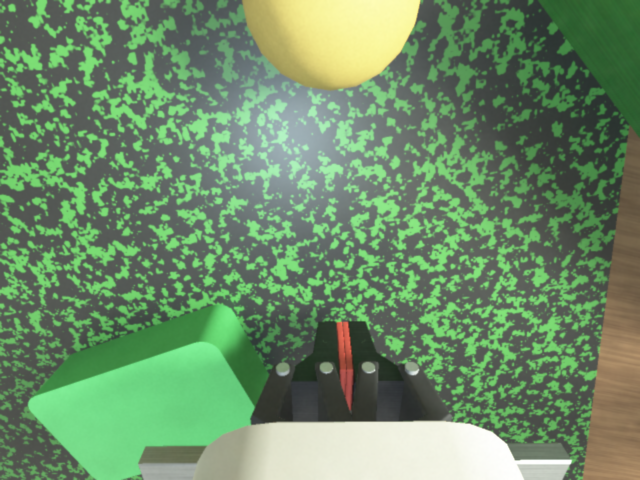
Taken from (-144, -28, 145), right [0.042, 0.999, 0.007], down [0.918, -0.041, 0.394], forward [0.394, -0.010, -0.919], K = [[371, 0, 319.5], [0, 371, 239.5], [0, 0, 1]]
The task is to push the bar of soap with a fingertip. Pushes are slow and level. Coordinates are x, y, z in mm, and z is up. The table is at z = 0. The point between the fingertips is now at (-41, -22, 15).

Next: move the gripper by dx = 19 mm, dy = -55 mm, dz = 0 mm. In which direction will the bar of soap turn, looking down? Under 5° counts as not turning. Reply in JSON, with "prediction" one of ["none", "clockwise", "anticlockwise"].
{"prediction": "none"}

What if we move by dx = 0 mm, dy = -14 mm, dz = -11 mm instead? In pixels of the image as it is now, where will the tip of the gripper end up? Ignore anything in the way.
(308, 326)
